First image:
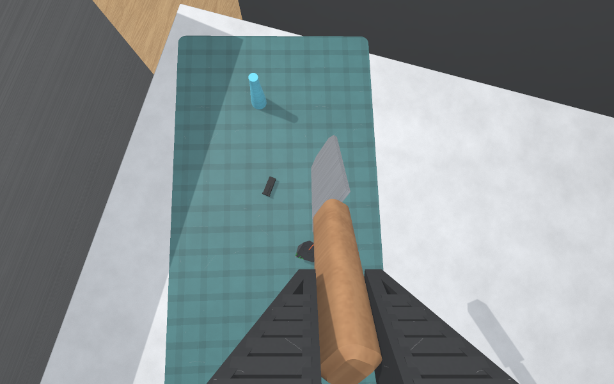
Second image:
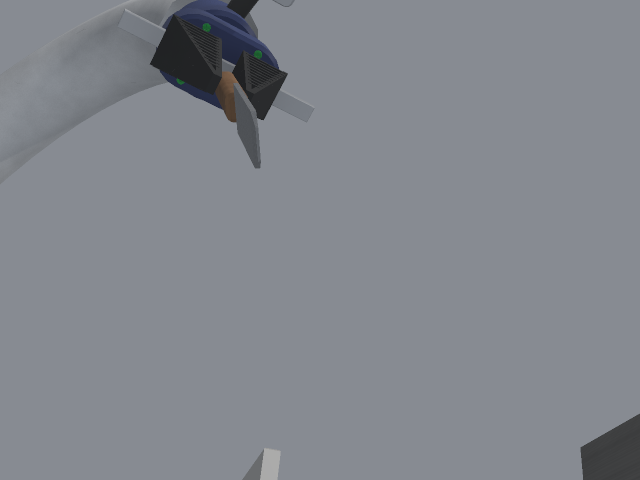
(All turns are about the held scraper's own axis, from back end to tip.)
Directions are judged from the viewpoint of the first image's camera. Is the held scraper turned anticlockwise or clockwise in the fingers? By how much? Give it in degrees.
clockwise, 32 deg

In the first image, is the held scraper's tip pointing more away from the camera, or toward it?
away

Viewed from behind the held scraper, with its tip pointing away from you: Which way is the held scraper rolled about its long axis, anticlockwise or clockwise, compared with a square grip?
clockwise

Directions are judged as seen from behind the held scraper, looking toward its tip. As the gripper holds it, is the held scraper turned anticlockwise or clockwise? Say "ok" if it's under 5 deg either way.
clockwise
